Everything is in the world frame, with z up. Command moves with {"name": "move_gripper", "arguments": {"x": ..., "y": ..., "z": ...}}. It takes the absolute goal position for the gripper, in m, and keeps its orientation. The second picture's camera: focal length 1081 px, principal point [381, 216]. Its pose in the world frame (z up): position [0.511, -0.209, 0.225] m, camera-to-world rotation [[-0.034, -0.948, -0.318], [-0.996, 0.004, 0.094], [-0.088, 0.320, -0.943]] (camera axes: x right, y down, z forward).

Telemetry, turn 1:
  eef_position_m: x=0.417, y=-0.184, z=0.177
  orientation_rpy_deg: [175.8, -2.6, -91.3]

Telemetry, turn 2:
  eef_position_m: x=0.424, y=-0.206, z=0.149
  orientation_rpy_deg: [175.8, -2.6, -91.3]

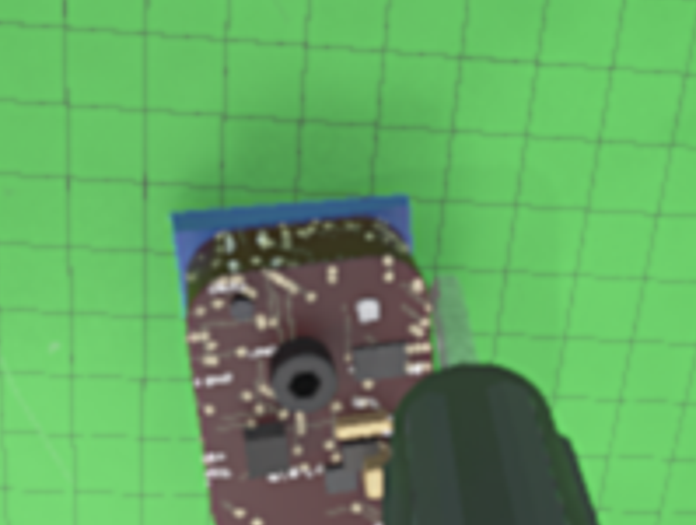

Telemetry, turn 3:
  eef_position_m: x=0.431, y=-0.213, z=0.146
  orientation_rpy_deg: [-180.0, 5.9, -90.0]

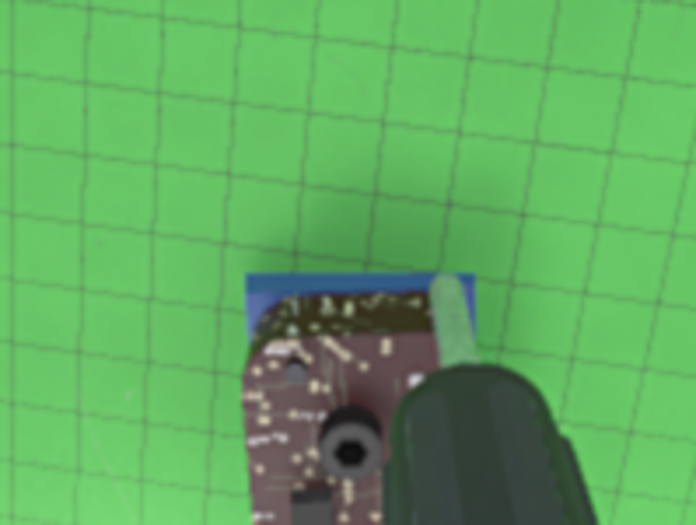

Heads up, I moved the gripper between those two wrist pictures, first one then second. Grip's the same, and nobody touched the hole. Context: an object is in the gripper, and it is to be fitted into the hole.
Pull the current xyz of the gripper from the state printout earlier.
x=0.431, y=-0.213, z=0.146
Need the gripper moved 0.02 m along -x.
{"name": "move_gripper", "arguments": {"x": 0.411, "y": -0.213, "z": 0.146}}
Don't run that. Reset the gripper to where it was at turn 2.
{"name": "move_gripper", "arguments": {"x": 0.424, "y": -0.206, "z": 0.149}}
